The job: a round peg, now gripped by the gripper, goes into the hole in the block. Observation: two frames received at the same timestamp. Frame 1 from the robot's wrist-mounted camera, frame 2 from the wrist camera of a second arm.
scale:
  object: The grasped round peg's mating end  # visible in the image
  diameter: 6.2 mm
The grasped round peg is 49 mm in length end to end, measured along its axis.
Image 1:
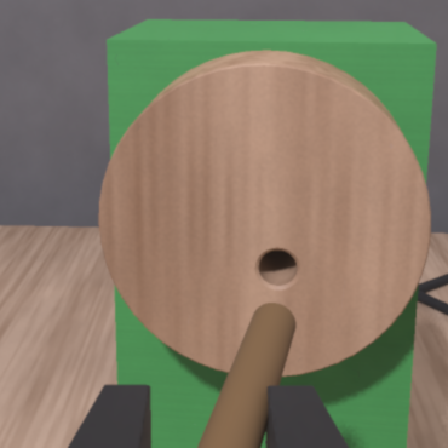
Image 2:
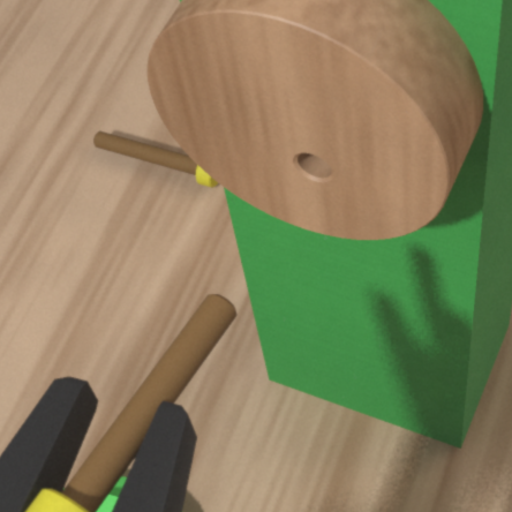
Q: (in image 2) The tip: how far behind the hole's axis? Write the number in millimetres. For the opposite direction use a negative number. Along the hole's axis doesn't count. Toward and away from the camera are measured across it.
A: -7.4

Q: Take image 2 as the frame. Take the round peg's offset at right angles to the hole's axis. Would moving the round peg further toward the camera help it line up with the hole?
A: No

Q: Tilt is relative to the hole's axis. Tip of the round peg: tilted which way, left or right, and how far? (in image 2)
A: 7° to the right

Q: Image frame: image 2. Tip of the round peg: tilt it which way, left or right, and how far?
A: 7° to the left
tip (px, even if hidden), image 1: (274, 320)
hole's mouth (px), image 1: (277, 269)
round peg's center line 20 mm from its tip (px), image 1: (248, 394)
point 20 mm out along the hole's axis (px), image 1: (275, 316)
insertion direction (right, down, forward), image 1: [0.12, -0.25, 0.96]
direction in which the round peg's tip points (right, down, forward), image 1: [0.24, -0.24, 0.94]
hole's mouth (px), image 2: (313, 167)
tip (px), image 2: (224, 302)
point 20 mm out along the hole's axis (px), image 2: (270, 248)
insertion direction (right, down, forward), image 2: [0.39, -0.80, 0.46]
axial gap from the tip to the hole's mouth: 37.5 mm
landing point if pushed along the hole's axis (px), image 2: (310, 142)
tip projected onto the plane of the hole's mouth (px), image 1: (279, 229)
